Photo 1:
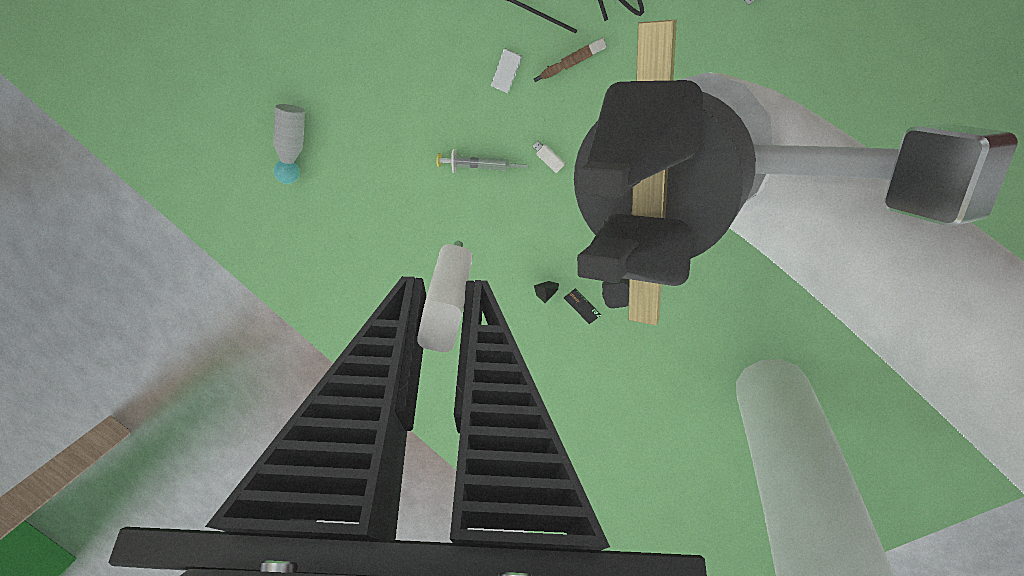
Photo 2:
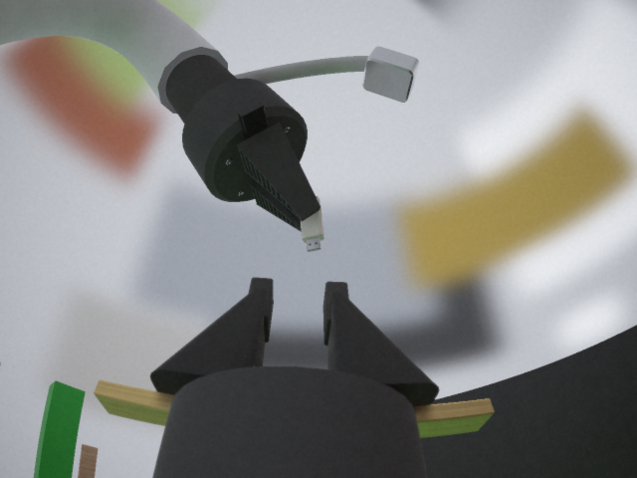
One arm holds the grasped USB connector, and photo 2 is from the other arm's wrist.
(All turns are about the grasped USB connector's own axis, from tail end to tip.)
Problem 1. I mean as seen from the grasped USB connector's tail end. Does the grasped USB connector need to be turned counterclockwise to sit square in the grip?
Yes

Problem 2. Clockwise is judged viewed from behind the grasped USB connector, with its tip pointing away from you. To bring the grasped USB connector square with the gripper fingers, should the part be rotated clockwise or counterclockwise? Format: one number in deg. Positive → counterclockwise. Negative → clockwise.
+11.6

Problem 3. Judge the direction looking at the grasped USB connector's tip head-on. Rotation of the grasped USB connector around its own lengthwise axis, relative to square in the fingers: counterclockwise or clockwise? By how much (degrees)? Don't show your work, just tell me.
11.6° counterclockwise
